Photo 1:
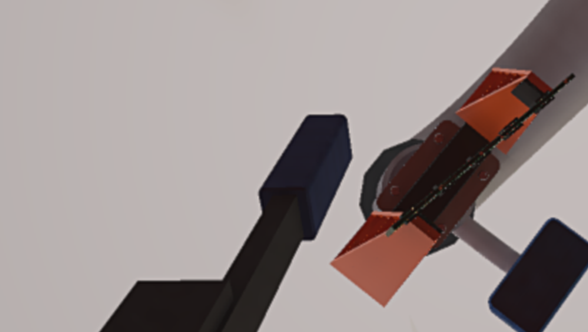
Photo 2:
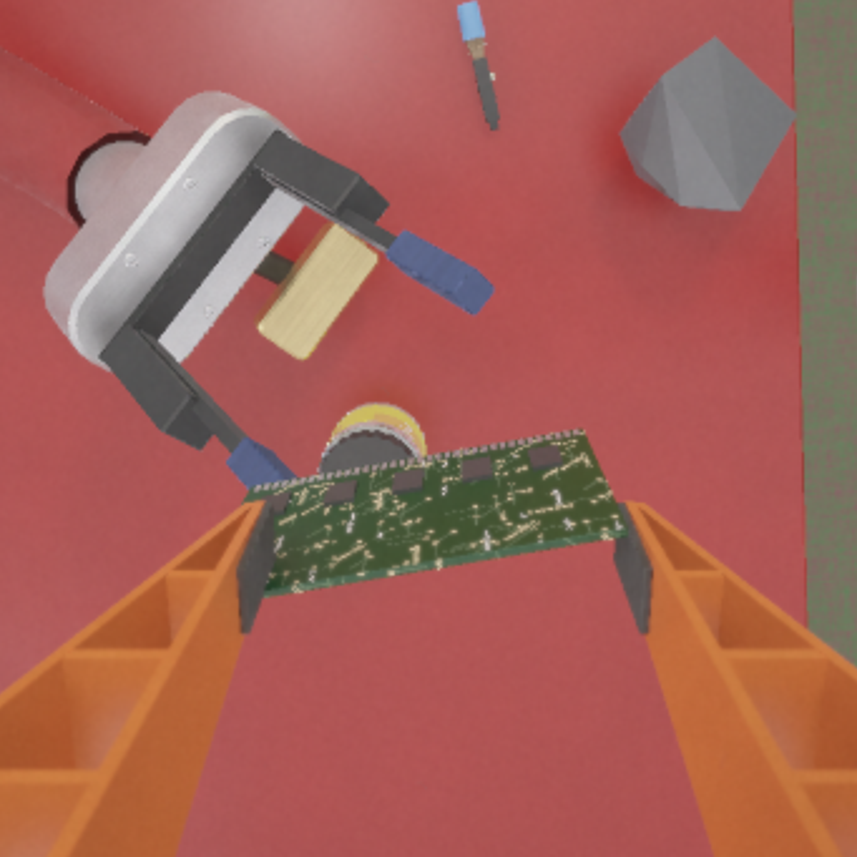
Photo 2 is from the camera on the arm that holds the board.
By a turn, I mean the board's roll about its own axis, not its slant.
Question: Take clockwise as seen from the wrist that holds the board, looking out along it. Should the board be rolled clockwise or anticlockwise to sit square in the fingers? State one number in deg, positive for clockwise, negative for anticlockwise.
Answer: 11
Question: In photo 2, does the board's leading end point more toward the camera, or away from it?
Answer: away
